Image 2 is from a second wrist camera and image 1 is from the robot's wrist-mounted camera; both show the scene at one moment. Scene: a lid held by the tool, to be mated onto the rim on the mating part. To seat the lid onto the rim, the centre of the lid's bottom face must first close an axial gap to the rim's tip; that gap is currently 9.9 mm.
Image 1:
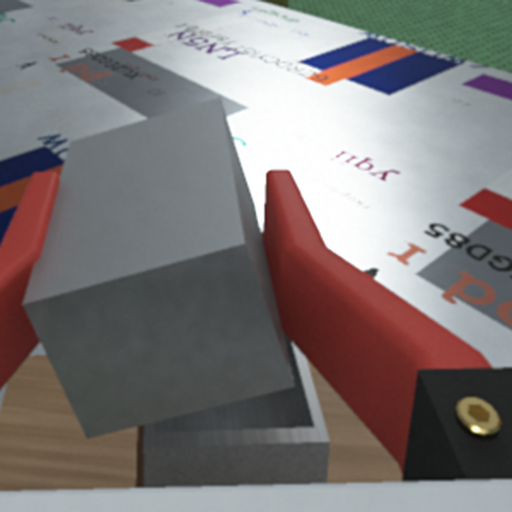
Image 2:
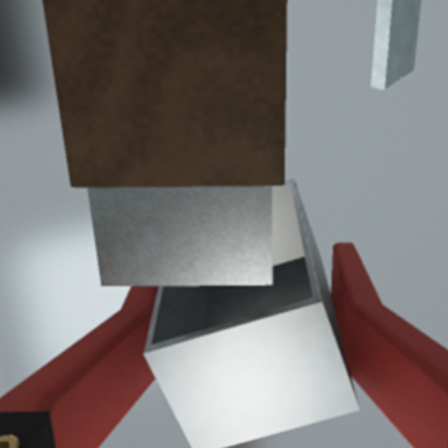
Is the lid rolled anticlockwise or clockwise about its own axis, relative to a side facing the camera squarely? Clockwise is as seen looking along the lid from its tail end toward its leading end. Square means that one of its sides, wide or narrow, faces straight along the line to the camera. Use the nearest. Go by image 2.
Anticlockwise
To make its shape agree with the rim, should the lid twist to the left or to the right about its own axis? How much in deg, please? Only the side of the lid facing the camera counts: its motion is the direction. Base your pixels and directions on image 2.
Left, 2°
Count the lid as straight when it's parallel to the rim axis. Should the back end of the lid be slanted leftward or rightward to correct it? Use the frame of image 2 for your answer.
It should be slanted leftward.
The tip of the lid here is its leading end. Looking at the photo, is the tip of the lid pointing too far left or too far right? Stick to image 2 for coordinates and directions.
It's pointing too far left.
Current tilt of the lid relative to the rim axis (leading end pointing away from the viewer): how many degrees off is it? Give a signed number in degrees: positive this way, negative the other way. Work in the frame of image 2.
+3
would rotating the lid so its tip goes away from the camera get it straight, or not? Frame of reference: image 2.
no
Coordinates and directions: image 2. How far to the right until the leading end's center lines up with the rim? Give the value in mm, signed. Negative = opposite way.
-8
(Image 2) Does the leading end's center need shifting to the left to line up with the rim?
Yes
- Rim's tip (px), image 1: (222, 339)
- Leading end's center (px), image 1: (186, 301)
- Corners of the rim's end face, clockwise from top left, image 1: (145, 266), (278, 263), (329, 441), (143, 447)
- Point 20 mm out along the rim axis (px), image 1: (223, 262)
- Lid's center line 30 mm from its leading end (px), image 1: (141, 187)
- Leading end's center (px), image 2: (232, 249)
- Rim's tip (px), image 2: (198, 216)
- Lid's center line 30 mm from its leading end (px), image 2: (268, 337)
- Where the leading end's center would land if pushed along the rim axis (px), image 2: (231, 215)
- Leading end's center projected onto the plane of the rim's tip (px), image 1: (186, 339)
